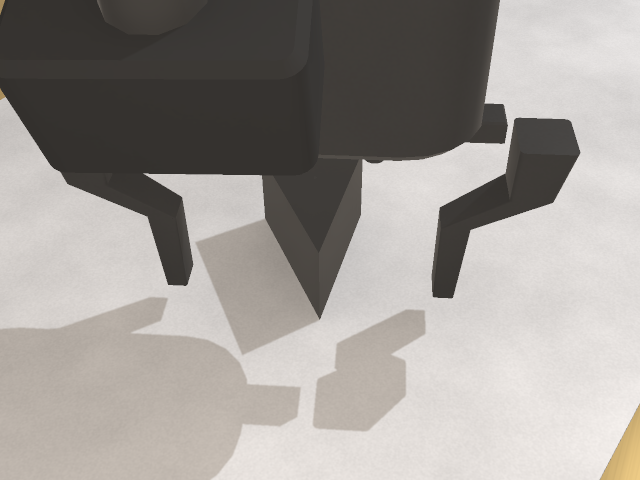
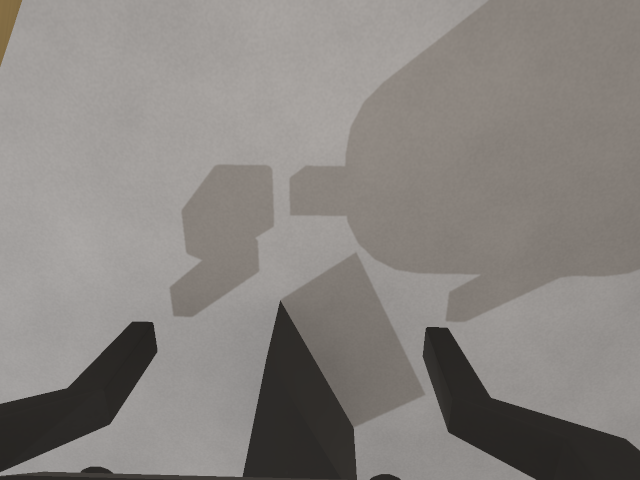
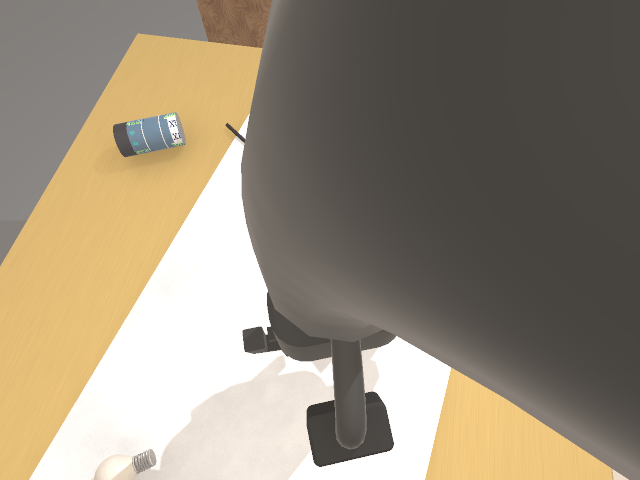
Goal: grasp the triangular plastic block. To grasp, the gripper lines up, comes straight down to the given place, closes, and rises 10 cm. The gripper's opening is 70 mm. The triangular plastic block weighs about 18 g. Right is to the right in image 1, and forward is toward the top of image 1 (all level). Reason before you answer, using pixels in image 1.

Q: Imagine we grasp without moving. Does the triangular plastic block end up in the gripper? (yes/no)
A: Open fingertips: [190, 274] and [431, 285]
Their height above the table: 10 mm
Way in: clear.
The fingers overlap it by 17 mm from their tips.
Width at the pads: 6 mm
Once gripped, the pads press on it about 20° from head-on.
Weight: about 18 g
Center of mass: [314, 216], 25 mm horizontally from the middle of where it's gripped
The pads can hold that.
Answer: yes
